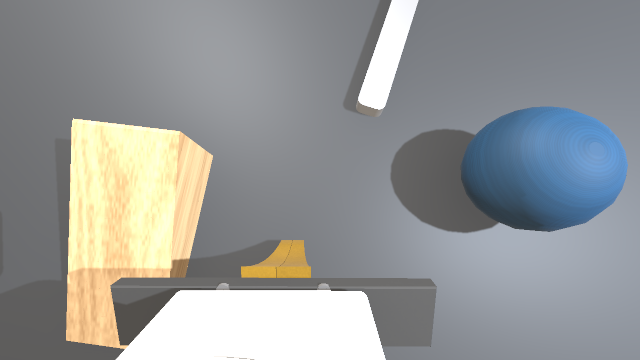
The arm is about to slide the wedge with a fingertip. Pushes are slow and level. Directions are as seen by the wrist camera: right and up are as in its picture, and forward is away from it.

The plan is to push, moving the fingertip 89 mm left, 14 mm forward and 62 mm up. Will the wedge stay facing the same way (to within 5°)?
No

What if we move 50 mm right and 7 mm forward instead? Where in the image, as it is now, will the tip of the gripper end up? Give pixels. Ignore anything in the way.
(375, 240)

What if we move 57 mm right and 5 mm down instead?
(391, 251)

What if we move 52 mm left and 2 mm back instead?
(201, 244)

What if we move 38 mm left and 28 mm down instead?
(227, 291)

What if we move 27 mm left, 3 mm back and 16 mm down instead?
(245, 272)
